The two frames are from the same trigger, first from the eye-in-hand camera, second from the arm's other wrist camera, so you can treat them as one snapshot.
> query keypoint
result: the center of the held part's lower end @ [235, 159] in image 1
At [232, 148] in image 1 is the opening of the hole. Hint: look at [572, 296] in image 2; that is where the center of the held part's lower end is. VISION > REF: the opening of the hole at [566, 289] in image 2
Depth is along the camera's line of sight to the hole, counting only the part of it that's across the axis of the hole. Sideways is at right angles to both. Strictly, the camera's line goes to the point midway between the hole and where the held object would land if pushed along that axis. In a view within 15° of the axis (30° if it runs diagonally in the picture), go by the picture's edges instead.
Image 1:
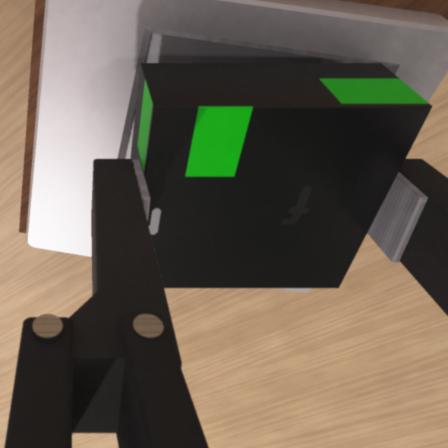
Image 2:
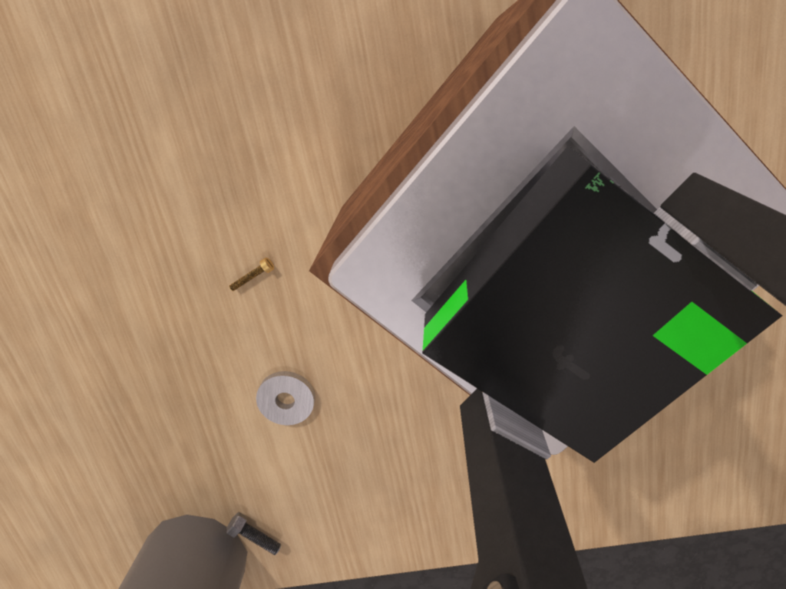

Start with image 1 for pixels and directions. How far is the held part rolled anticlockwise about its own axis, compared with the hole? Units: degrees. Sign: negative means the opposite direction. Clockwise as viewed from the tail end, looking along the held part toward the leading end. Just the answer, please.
6
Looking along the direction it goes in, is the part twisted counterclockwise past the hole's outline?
Yes.
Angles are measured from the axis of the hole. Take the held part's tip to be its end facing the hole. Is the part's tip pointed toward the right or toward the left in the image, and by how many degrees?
Toward the left, 7°
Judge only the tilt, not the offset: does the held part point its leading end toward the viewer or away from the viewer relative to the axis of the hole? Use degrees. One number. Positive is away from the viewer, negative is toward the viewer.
-4
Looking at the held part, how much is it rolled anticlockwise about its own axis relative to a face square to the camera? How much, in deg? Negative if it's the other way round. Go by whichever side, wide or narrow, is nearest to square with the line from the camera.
-31
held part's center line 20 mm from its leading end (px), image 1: [257, 206]
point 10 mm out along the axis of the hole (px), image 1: [237, 169]
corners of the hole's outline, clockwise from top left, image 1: [151, 35], [388, 70], [296, 238], [113, 208]
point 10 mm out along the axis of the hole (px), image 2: [578, 302]
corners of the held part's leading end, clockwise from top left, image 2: [567, 145], [735, 276], [576, 412], [424, 313]
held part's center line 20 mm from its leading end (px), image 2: [591, 332]
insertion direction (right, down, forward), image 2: [0.00, -0.36, 0.93]
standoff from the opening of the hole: 0.54 cm
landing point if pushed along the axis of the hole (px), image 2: [566, 289]
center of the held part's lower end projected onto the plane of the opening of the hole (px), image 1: [232, 148]
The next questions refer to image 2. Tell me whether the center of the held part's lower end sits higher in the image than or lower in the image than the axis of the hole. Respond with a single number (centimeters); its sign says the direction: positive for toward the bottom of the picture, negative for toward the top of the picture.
0.00
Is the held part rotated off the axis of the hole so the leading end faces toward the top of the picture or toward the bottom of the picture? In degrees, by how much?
up, 6°
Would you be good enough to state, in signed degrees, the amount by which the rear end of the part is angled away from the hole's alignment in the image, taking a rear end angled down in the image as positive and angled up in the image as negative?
+6°
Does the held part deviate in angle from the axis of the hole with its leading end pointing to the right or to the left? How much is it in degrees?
right, 5°
